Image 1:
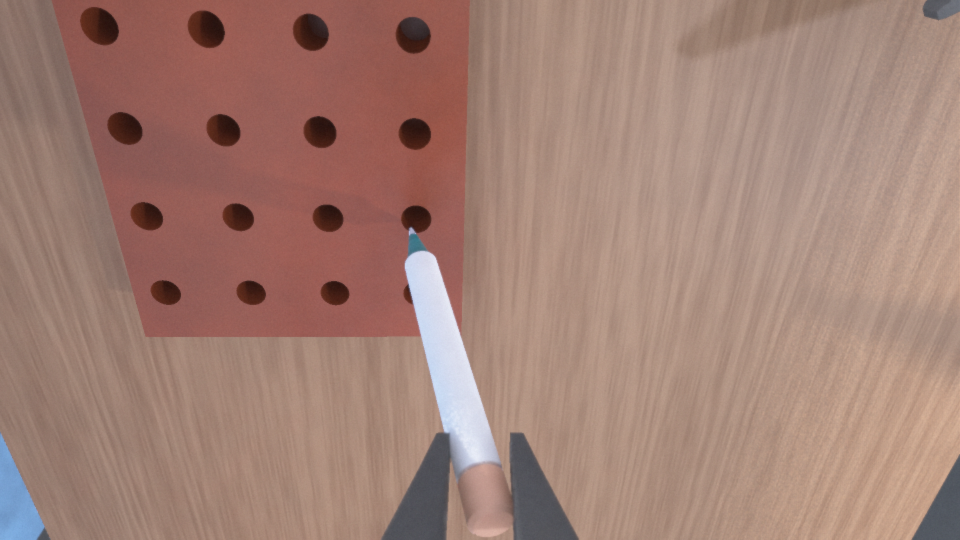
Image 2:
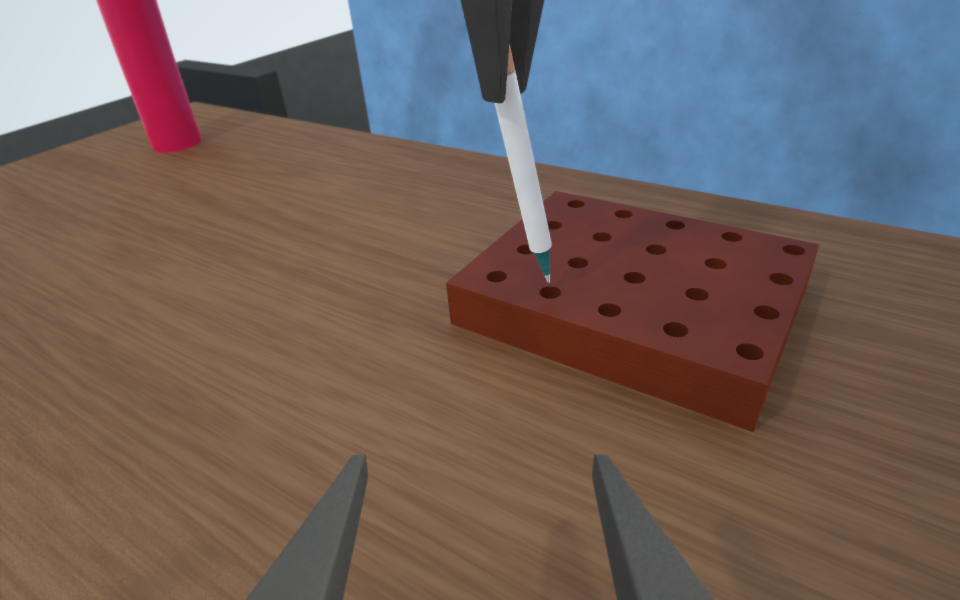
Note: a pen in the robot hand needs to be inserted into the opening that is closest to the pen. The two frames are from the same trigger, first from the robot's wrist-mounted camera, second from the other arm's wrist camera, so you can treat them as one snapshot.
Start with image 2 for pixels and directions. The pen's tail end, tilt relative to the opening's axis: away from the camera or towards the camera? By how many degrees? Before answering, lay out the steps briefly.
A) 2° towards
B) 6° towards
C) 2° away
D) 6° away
If it were straight, the pen would be seen about 56° from end-on
It's seen about 50° from end-on
Its tail end leans 56 - 50 = 6° towards the camera, so its leading end points away from the camera
So: B
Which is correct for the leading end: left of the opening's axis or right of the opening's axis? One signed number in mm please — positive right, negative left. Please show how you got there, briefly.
Leading end at (548, 282), opening at (550, 292)
Gap along the axis ≈ 4.5 mm
Pushed straight in, it lands at (548, 289)
Its miss has a component of 1.3 px left
Scale that way ≈ 1.99 px/mm
Offset = 1.3 / 1.99 = 0.7 mm
So: -0.7
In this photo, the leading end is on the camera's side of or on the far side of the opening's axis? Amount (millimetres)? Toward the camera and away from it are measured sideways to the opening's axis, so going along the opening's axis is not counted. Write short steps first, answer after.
Image 2: leading end at (548, 282), opening at (550, 292)
Image 1: leading end at (410, 228), opening at (416, 219)
Let g be the gap along the axis, d the offset away from image 2's camera, and s the offset to the right in image 2
s ≈ -0.7 mm
In image 2 it looks 5.1 mm out along the axis: 0.82 g + 0.57 d = 5.1
In image 1 it looks -1.6 mm across the axis (right is positive): -0.84 d - 0.55 s = -1.6
Solving: g = 4.6 mm, d = 2.4 mm
So: 2.4 mm to the far side
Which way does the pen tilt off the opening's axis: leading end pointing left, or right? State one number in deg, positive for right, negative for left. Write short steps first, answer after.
Leading end at (548, 282)
50 mm back along its center line: (529, 198)
If it were straight, that would be at (548, 190)
The difference has a component of 18.8 px left
At about 2.23 px/mm, that's 18.8 / 2.23 = 8.4 mm
Its tail end leans asin(8.4 / 50) = 10° that way, so its leading end points right
So: 10
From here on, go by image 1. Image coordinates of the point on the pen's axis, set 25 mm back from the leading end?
(421, 267)
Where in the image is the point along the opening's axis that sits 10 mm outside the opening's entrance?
(415, 231)
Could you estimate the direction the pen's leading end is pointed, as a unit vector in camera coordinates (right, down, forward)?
[-0.23, -0.56, 0.79]
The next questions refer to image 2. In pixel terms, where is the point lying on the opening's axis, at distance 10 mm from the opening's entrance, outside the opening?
(550, 275)
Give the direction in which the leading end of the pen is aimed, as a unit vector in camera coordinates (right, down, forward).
[0.24, 0.73, 0.64]
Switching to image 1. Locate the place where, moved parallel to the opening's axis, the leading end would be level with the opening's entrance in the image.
(411, 223)
